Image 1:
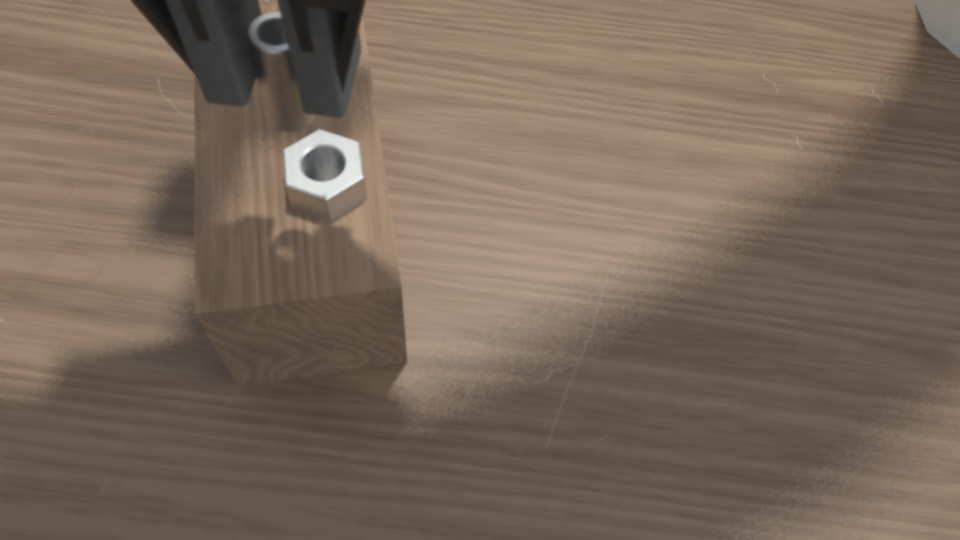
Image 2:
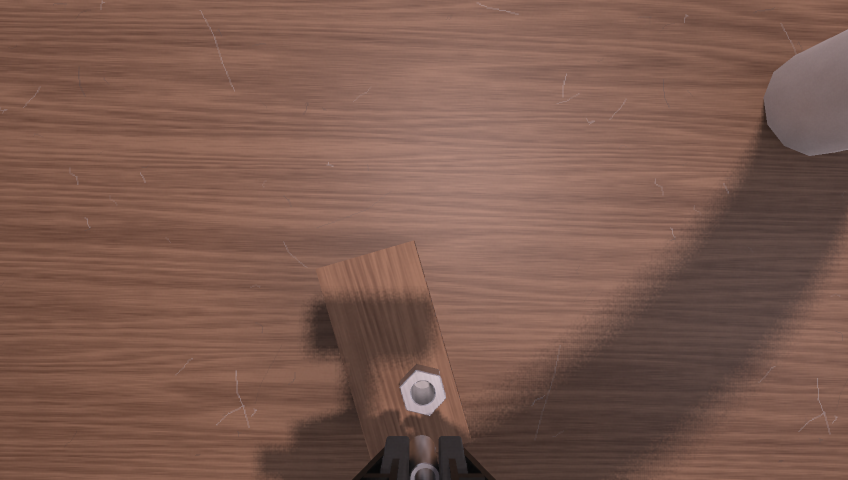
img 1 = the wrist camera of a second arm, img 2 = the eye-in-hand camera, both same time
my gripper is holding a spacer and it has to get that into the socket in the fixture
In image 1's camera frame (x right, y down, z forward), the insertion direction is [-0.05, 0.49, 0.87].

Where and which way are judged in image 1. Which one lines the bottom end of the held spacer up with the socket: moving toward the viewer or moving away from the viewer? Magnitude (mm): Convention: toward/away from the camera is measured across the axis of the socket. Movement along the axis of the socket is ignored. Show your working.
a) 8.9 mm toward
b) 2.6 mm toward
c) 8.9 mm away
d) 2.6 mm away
Image 1: tip at (290, 112), socket at (322, 162)
Image 2: tip at (421, 448), socket at (422, 393)
Let g be the gap along the axis, d the offset away from image 1's camera, and s the offset to the right in image 1
s ≈ -4.3 mm
In image 1 it looks 10.4 mm out along the axis: 0.61 g + 0.79 d + 0.02 s = 10.4
In image 2 it looks 18.5 mm out along the axis: 0.32 g - 0.89 d - 0.33 s = 18.5
Solving: g = 28.7 mm, d = -8.9 mm
=> c
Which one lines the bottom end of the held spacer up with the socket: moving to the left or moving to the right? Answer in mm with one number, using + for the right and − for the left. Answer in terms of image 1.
4.3
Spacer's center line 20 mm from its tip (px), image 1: (276, 33)
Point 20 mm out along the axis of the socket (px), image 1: (310, 103)
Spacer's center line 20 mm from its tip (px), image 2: (424, 477)
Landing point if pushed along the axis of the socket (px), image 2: (421, 416)
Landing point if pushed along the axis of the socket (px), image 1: (310, 197)
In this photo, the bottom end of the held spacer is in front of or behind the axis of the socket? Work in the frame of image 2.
Behind
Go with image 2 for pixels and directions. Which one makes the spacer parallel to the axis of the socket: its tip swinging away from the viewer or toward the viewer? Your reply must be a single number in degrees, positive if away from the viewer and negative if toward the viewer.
-1
